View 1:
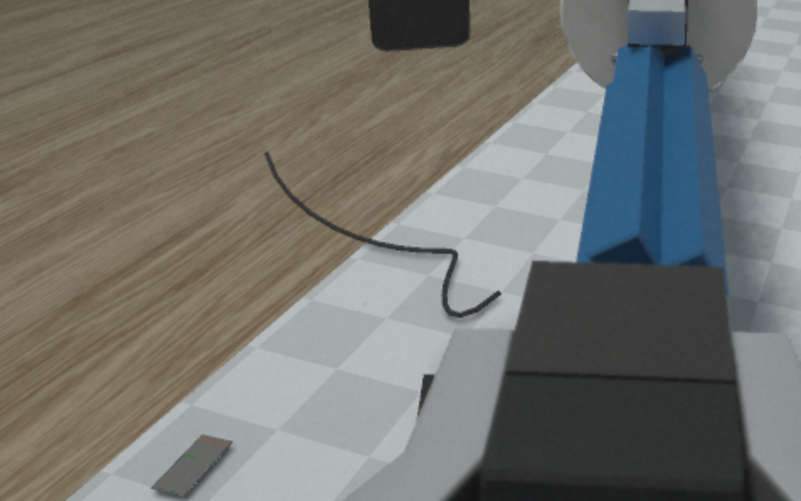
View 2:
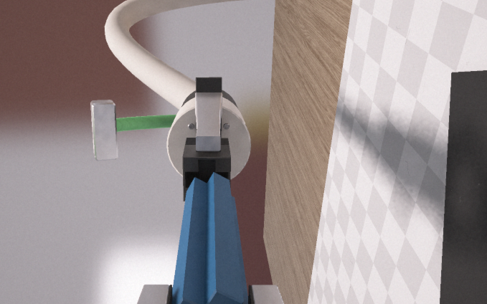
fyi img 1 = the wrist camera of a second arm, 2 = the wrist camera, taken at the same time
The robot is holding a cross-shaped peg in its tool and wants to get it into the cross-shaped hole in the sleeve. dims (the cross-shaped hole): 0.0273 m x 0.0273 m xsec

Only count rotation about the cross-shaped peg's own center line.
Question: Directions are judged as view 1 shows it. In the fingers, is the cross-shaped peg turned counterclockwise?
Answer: Yes
